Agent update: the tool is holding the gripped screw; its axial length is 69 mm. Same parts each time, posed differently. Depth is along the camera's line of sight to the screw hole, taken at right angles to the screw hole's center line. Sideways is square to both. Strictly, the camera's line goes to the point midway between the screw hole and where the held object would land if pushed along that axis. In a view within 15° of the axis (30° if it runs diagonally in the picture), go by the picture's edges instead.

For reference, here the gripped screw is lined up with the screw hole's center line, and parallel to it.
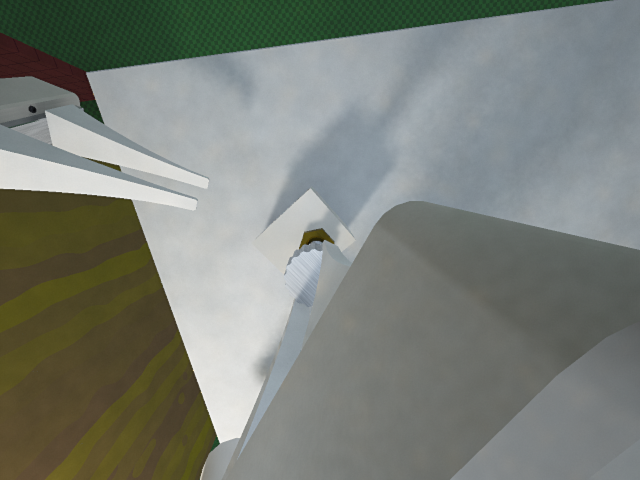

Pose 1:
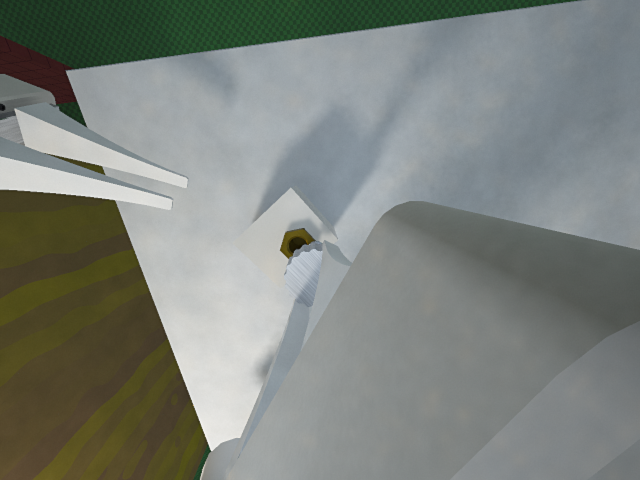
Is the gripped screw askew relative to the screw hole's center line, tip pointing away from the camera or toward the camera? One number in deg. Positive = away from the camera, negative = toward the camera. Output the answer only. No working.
0
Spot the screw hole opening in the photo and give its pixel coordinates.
(297, 246)
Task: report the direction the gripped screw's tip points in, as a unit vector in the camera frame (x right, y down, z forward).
[-0.01, -0.28, 0.96]
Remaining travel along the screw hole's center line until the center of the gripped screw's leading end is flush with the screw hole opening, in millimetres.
Hard to tell at this size: probably 0 to 12 mm. A closer look would help.

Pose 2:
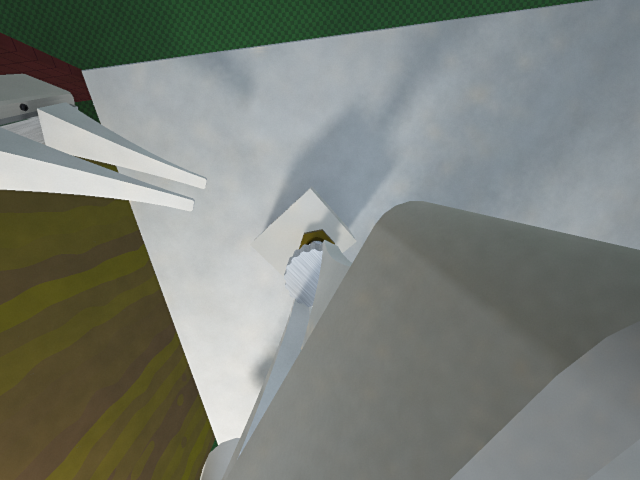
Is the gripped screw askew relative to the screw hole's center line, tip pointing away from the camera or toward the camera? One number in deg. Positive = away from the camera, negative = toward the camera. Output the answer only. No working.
0
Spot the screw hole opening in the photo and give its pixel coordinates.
(316, 248)
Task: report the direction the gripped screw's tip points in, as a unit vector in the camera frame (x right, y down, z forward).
[-0.01, -0.28, 0.96]
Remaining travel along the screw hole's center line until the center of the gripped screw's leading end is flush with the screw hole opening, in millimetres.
Hard to tell at this size: probably 0 to 9 mm. A closer look would help.

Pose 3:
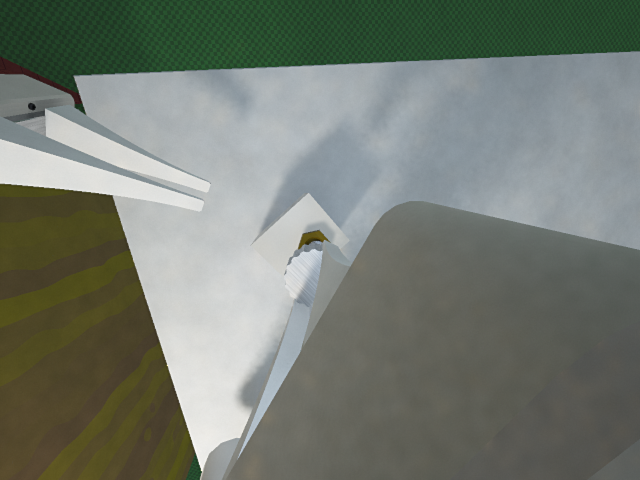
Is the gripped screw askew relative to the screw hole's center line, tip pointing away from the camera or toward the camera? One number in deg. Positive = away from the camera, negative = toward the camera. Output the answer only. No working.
0
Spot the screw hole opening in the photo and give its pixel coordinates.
(314, 247)
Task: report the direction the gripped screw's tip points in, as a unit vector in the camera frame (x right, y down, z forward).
[-0.01, -0.28, 0.96]
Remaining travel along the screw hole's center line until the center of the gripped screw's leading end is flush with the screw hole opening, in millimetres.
Hard to tell at this size: probably 3 to 29 mm. A closer look would help.

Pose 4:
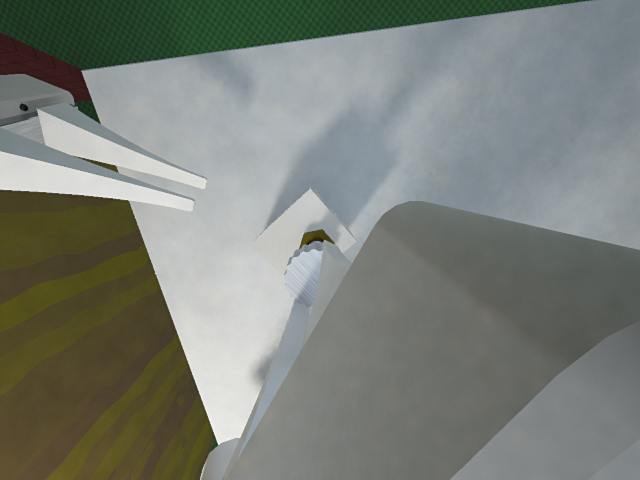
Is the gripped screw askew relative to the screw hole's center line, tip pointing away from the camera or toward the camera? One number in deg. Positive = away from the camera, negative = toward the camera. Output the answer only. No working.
0
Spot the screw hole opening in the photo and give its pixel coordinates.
(316, 248)
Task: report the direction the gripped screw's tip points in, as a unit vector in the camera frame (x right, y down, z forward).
[-0.01, -0.28, 0.96]
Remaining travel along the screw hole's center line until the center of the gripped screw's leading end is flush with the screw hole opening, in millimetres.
Hard to tell at this size: probably 0 to 9 mm. A closer look would help.

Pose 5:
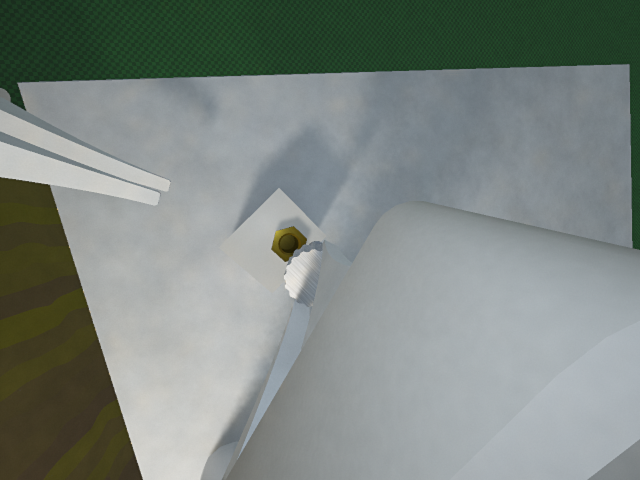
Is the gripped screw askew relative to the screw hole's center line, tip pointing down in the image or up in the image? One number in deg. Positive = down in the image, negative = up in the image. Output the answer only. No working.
-12
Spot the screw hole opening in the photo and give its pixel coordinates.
(289, 244)
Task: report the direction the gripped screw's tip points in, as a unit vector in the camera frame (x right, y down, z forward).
[-0.01, -0.28, 0.96]
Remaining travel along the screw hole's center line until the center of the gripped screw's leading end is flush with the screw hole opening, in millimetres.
Hard to tell from nearly end-on: probably 0 to 20 mm. A side view would help.

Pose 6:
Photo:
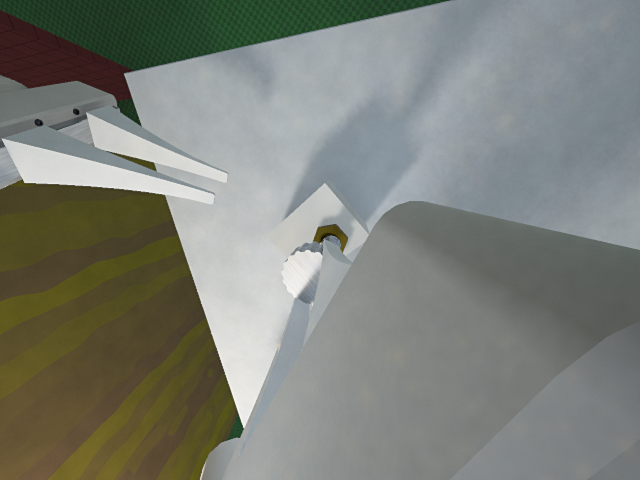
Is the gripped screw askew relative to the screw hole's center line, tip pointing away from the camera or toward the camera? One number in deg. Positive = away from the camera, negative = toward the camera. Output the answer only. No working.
-5
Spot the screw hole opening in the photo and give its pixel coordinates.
(329, 242)
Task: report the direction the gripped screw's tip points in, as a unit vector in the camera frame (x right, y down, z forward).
[0.27, -0.36, 0.89]
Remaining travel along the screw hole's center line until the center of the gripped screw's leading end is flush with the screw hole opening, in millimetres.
Hard to tell at this size: probably 0 to 15 mm. A closer look would help.

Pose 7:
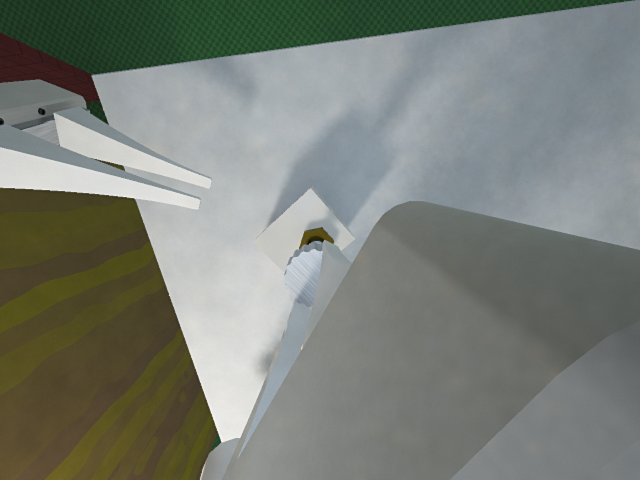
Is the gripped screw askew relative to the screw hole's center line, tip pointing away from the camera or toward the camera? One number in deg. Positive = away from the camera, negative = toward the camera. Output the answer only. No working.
0
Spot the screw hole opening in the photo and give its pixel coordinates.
(316, 245)
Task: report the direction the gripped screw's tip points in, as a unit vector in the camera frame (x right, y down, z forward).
[-0.01, -0.28, 0.96]
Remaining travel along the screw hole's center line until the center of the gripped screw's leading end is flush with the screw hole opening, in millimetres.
Hard to tell at this size: probably 0 to 19 mm. A closer look would help.
